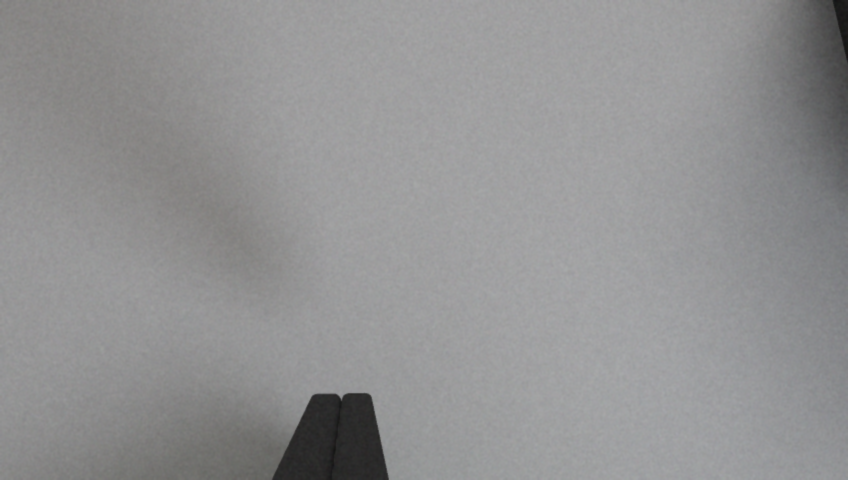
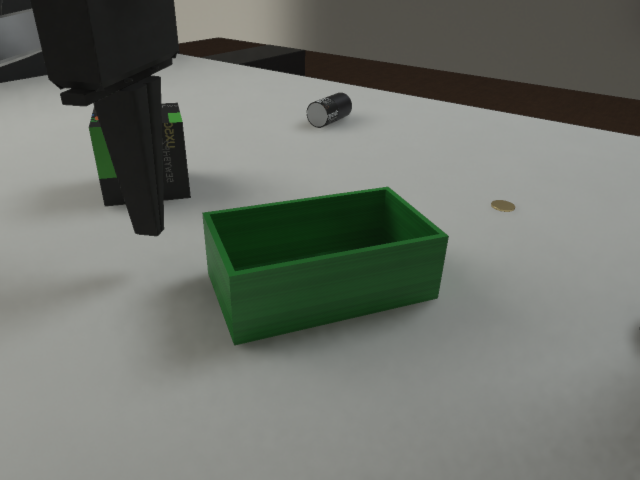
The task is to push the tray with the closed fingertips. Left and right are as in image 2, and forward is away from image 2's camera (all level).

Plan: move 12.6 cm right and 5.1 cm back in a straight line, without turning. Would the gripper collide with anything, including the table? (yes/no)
yes
